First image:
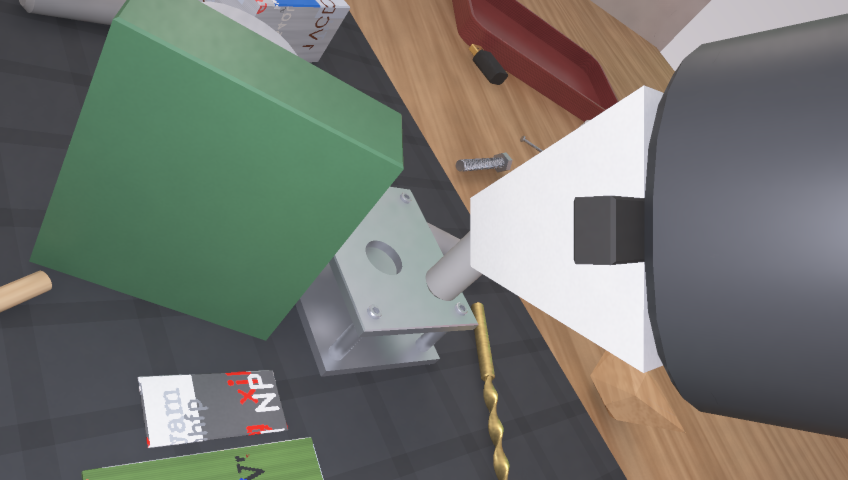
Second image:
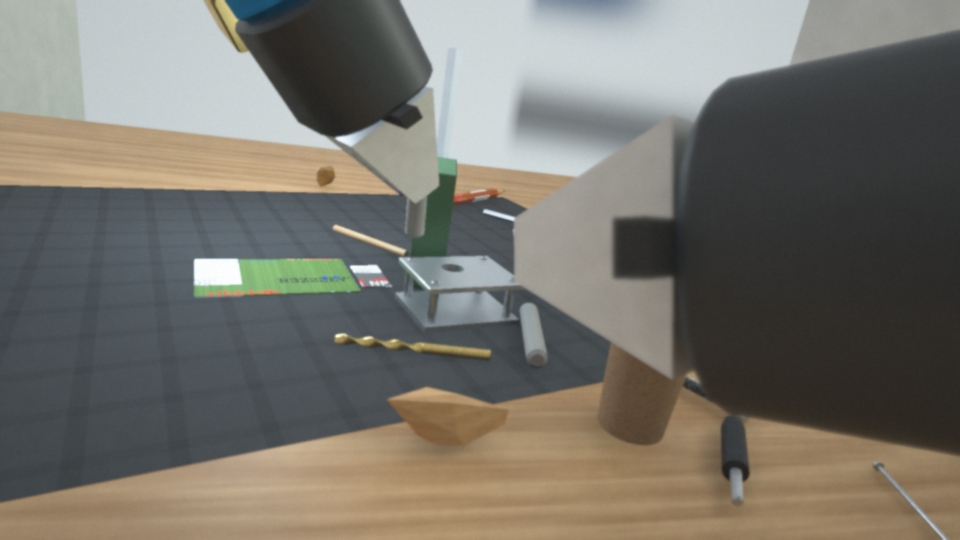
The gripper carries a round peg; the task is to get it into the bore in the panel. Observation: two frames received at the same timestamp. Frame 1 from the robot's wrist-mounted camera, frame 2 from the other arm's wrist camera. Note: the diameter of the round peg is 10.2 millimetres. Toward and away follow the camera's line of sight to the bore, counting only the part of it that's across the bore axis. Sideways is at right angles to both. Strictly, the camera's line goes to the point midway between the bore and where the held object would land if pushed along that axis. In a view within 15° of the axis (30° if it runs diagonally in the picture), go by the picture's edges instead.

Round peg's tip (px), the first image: [437, 288]
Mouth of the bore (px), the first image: [384, 257]
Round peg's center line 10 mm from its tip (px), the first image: [460, 267]
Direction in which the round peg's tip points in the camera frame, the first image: [-0.58, 0.57, 0.58]
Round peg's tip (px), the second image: [414, 236]
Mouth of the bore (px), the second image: [452, 267]
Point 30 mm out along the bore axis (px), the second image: [460, 216]
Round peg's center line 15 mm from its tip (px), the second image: [416, 209]
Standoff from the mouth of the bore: 17.2 mm
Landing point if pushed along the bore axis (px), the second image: [410, 266]
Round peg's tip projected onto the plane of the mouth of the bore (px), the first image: [402, 323]
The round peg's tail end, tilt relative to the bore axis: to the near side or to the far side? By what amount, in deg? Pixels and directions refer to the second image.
Near side, 1 degree
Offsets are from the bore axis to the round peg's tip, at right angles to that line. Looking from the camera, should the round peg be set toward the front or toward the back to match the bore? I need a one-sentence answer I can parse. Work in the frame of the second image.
It should be set toward the back.
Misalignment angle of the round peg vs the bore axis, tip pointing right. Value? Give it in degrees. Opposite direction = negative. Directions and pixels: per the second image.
2
